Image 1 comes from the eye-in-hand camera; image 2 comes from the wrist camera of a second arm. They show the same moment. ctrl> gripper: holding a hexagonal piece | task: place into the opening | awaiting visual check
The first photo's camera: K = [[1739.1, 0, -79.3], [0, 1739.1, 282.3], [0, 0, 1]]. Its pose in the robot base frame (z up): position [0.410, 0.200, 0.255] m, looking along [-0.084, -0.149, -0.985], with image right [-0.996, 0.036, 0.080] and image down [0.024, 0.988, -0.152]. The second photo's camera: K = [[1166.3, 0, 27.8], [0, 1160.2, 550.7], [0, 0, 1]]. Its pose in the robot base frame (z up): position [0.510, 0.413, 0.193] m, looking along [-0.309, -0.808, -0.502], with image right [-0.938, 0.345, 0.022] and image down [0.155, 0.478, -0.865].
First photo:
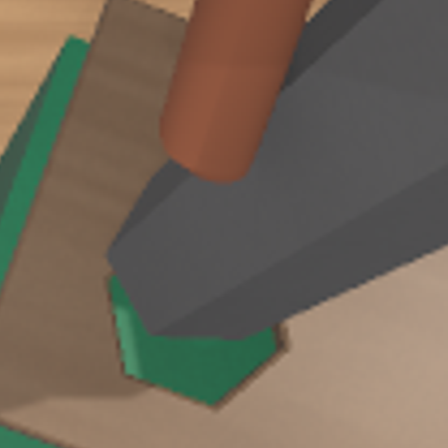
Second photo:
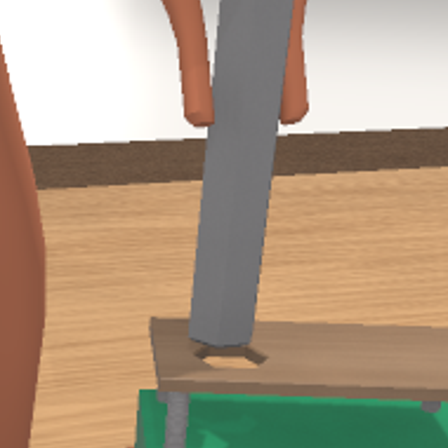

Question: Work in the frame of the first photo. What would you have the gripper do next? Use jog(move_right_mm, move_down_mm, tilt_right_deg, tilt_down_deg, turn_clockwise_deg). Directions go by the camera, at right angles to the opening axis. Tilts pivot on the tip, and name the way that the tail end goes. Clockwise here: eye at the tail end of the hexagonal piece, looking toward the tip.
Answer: jog(1.0, 4.6, 0, 0, 19)
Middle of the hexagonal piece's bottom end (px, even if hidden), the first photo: [193, 260]
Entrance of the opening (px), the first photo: [198, 312]
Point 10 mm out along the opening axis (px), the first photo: [224, 297]
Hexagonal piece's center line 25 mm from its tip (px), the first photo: [266, 208]
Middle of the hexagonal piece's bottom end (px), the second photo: [220, 338]
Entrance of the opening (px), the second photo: [231, 355]
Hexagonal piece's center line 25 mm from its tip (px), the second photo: [231, 236]
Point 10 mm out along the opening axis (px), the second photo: [235, 315]
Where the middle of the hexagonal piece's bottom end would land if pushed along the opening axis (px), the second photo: [218, 349]
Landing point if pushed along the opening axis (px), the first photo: [186, 265]
